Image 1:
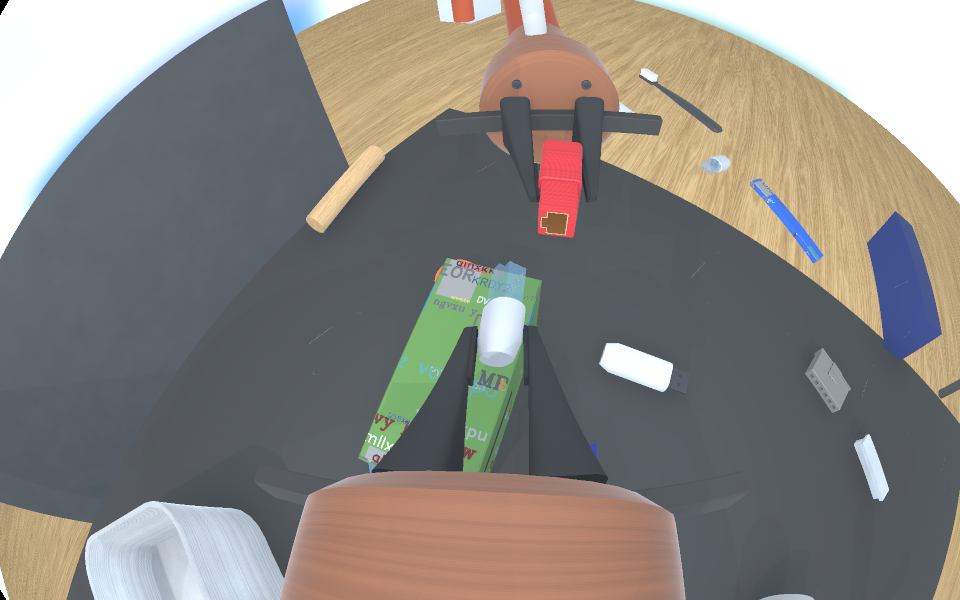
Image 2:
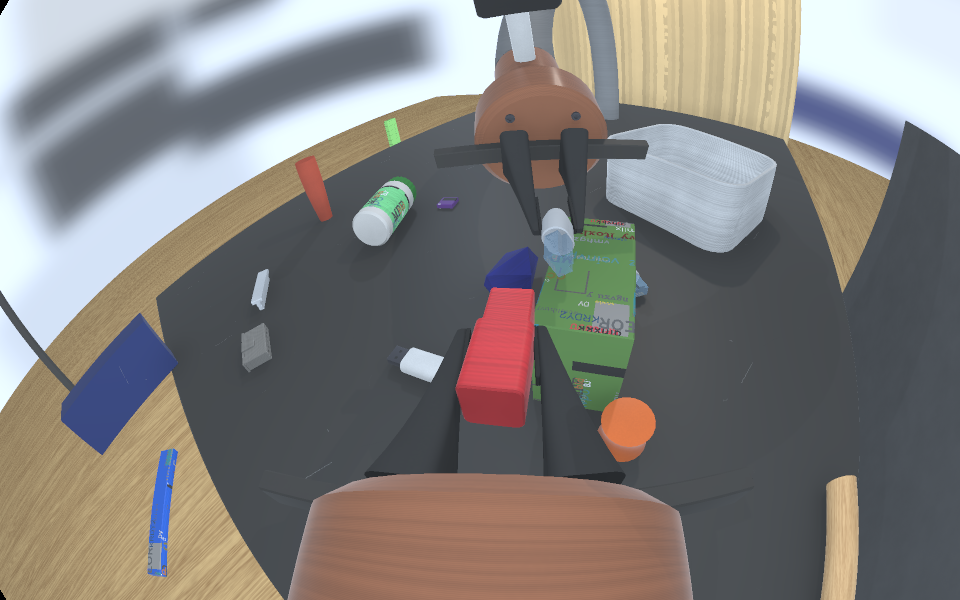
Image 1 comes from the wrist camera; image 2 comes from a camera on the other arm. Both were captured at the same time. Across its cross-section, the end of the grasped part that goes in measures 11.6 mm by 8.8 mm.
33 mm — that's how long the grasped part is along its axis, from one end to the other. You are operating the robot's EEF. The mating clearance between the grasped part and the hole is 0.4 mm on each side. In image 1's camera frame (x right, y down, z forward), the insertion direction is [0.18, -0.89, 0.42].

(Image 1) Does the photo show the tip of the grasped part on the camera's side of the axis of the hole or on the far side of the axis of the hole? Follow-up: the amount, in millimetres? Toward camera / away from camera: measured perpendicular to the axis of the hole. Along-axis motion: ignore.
0 mm
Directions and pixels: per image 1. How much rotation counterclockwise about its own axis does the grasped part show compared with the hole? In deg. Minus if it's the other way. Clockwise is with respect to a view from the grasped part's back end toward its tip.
-31
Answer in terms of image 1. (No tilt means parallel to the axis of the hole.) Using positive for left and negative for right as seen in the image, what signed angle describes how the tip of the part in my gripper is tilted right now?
2°
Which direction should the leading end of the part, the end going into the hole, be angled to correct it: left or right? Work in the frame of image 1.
right
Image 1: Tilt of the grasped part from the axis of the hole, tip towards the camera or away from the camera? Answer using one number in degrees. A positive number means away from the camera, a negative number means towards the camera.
7
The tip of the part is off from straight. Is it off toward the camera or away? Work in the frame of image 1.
away
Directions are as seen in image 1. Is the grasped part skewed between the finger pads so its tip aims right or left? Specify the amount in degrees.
Right, 7°
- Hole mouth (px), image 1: (556, 223)
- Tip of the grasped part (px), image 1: (509, 272)
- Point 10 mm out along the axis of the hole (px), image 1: (554, 244)
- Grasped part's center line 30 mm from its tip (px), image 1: (497, 349)
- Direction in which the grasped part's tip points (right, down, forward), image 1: [0.16, -0.83, 0.53]
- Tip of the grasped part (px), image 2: (558, 265)
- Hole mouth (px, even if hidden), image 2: (513, 305)
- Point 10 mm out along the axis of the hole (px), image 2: (517, 288)
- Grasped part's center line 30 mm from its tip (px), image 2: (557, 222)
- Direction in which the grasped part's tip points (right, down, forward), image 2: [-0.15, 0.73, -0.67]
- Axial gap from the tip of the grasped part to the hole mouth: 25 mm
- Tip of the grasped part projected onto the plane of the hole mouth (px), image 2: (556, 306)
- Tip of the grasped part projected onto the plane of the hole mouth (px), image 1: (519, 218)
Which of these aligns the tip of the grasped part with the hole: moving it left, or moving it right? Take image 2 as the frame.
Left
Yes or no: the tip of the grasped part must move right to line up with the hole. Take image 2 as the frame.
No
